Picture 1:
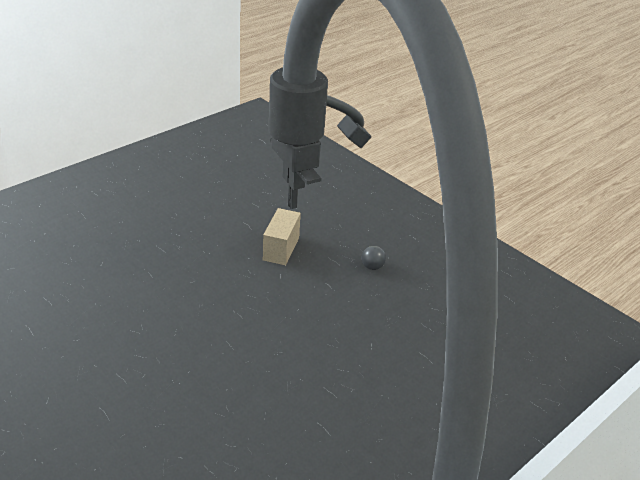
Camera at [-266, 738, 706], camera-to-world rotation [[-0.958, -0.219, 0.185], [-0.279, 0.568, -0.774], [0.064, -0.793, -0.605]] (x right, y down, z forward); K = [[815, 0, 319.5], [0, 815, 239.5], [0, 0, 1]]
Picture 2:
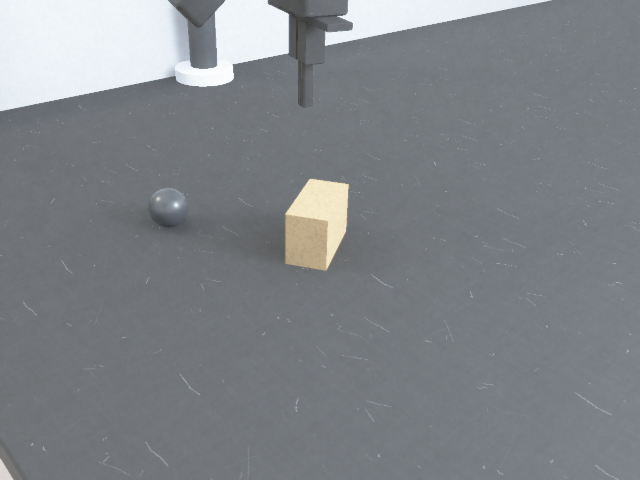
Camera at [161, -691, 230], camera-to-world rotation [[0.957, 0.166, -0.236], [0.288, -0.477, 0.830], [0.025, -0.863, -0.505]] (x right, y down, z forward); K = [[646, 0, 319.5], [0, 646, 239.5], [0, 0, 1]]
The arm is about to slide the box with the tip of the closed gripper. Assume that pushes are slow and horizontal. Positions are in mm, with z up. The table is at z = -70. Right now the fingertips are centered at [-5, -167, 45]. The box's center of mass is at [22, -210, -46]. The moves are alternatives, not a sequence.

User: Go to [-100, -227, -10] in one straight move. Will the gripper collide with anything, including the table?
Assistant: No.

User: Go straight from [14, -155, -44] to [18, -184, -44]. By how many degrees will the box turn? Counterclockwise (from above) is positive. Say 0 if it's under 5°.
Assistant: 0
